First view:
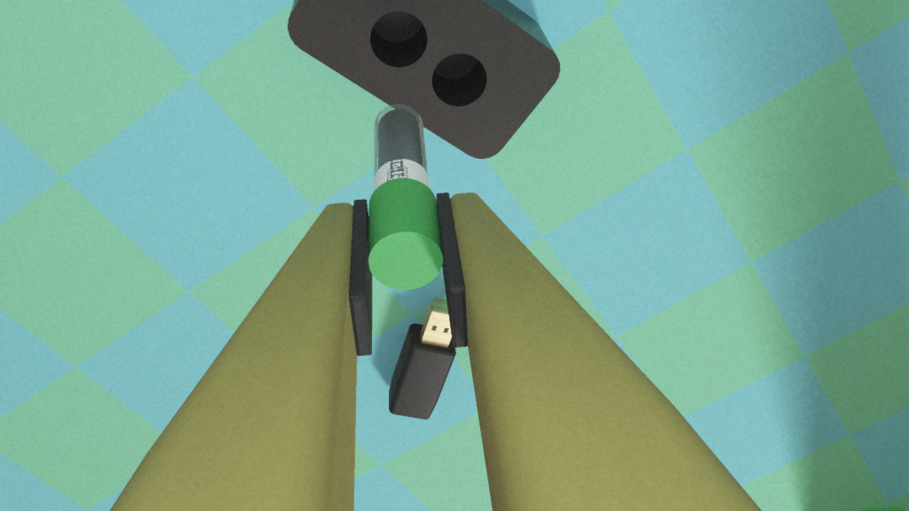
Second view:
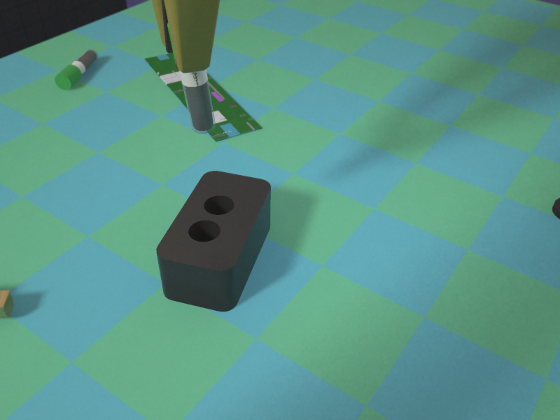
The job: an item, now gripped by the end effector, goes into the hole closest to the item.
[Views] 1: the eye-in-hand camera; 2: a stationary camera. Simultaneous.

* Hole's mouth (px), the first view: [398, 39]
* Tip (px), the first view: [398, 123]
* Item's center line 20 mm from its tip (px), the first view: [401, 186]
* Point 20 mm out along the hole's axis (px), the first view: [401, 73]
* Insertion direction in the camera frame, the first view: [-0.07, -0.54, 0.84]
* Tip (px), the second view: [203, 127]
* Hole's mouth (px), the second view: [219, 205]
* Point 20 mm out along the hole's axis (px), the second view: [216, 164]
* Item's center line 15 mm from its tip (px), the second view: [196, 90]
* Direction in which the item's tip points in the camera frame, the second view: [0.07, 0.74, 0.67]
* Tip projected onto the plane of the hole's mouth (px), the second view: [210, 205]
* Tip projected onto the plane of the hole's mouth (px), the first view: [394, 55]
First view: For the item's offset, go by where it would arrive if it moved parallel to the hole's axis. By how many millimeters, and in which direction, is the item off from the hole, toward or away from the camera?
3.4 mm away from the camera
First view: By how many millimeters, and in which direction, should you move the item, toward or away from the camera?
3.4 mm toward the camera
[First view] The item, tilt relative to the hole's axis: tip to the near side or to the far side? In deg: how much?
5° to the near side
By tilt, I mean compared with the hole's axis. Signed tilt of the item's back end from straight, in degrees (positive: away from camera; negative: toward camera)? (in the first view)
+5°
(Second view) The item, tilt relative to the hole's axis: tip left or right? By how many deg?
5° right
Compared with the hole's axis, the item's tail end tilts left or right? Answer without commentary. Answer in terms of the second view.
Left
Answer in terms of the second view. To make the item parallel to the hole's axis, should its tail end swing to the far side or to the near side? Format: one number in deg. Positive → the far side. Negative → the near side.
1
